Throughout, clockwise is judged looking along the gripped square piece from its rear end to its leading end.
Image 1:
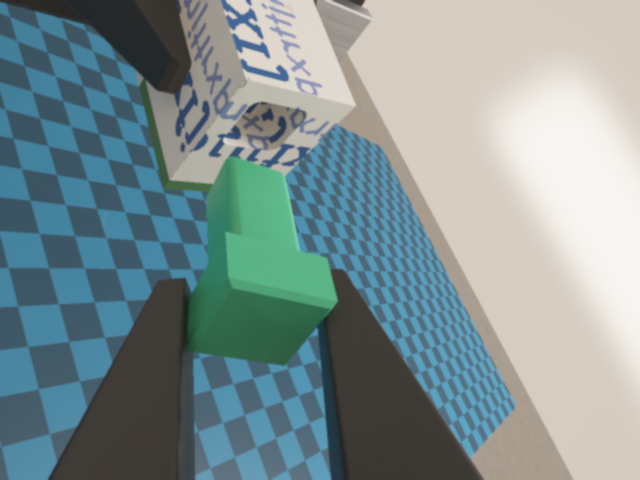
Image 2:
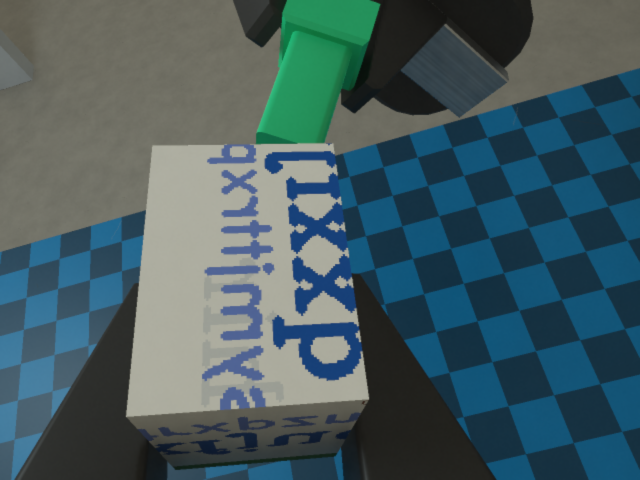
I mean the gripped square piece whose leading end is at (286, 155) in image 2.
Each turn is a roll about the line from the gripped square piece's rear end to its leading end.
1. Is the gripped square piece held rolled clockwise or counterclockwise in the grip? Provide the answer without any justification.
clockwise
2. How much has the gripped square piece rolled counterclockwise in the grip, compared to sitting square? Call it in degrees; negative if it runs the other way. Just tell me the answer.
-26
